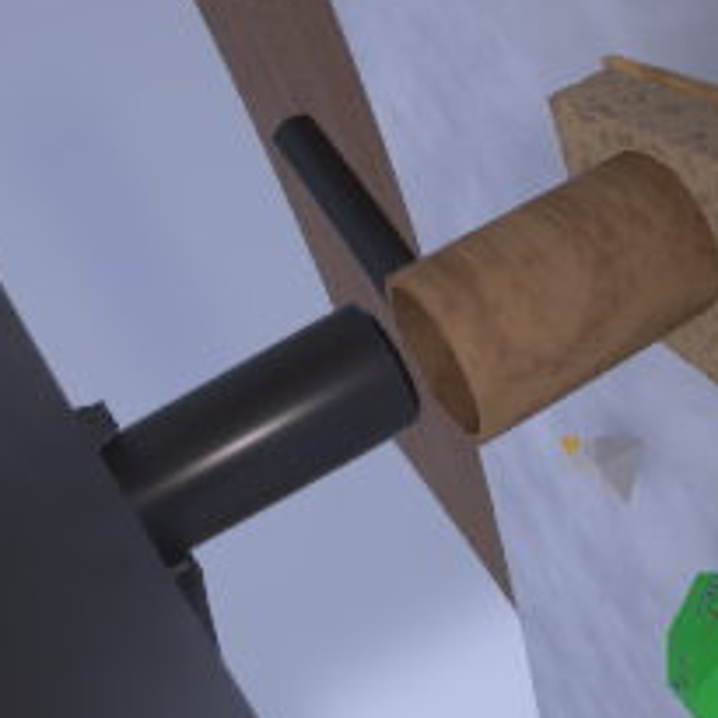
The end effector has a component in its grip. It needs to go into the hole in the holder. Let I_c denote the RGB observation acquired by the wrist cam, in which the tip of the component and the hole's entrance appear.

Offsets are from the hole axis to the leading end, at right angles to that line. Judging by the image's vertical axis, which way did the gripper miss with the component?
Up

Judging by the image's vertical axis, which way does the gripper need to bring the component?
Down

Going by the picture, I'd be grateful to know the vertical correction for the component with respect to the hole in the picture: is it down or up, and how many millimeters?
Down, 5.0 mm
